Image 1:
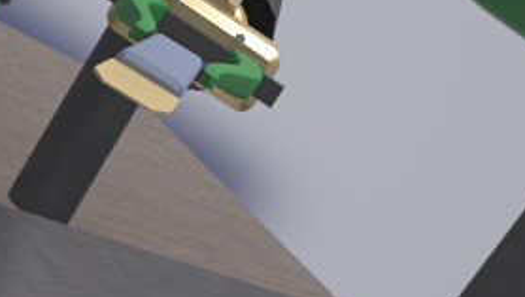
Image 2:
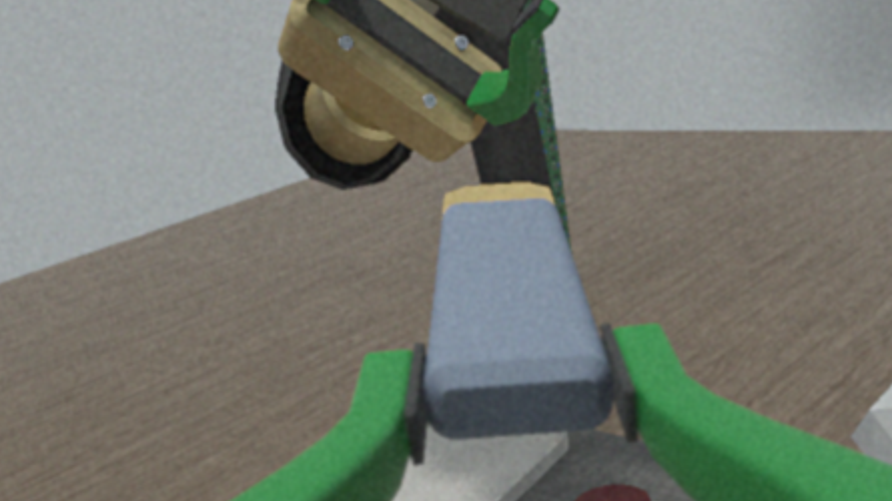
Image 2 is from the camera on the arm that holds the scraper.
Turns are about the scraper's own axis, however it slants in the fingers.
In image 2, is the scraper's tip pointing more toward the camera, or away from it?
away
